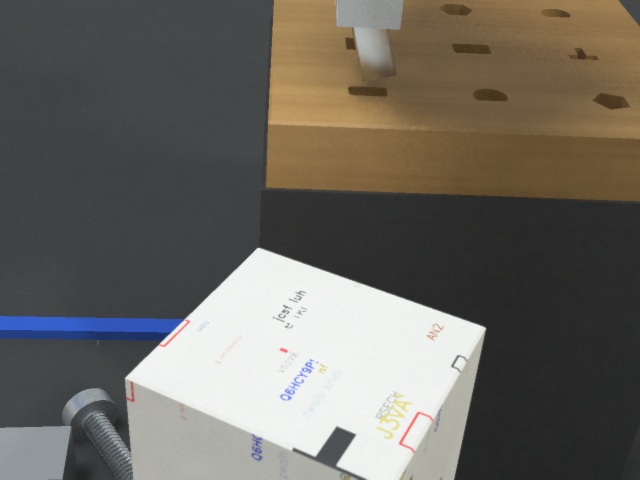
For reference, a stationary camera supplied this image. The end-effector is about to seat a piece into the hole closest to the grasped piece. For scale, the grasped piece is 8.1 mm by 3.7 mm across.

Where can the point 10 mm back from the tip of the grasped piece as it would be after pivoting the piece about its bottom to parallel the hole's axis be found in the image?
(383, 34)
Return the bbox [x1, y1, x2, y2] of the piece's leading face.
[361, 68, 396, 82]
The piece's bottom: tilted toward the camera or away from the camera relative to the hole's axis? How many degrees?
away, 2.6°
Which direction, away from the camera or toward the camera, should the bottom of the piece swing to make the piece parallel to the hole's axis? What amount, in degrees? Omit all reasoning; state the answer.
toward, 2.6°
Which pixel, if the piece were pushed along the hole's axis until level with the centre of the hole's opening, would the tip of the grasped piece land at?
(377, 88)
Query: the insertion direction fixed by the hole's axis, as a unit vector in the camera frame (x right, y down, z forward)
[-0.05, 0.82, 0.57]
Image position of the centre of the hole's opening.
(368, 91)
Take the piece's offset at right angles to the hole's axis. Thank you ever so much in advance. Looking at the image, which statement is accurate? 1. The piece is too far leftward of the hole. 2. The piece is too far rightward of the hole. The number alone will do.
2
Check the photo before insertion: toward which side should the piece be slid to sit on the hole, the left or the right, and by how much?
The left, 2 mm
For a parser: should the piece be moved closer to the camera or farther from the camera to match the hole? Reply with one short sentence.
It should be moved closer to the camera.
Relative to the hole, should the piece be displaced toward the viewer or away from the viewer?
Toward the viewer
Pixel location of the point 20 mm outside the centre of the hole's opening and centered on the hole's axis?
(376, 8)
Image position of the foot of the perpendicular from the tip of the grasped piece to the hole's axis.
(369, 77)
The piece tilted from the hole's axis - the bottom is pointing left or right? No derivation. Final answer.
right
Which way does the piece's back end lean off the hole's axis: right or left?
left
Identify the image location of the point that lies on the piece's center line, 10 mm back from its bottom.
(371, 35)
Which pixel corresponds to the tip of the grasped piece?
(378, 75)
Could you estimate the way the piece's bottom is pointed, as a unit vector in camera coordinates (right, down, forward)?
[0.21, 0.79, 0.57]
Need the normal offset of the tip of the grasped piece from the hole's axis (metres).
0.003 m
